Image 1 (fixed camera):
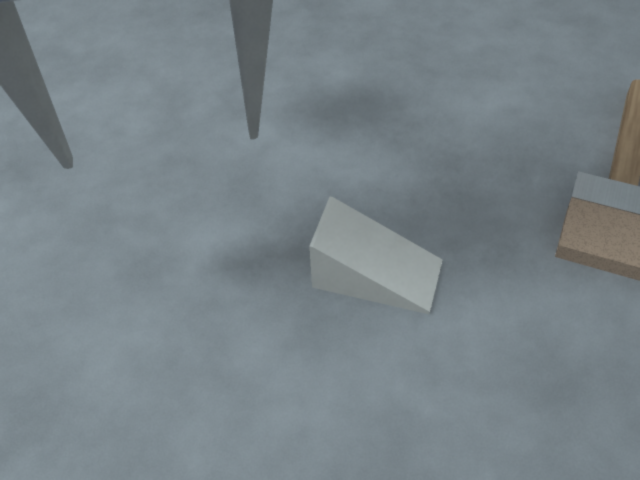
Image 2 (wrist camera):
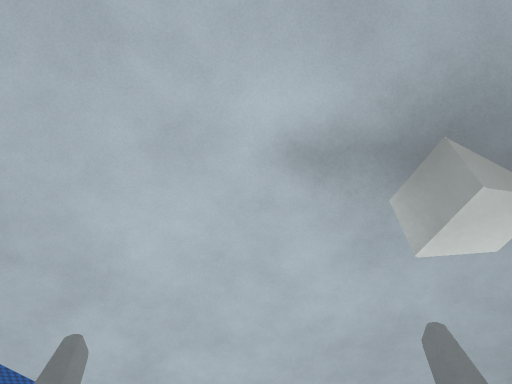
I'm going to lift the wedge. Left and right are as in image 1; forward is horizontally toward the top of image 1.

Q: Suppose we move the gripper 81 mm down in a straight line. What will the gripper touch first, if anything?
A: Nothing
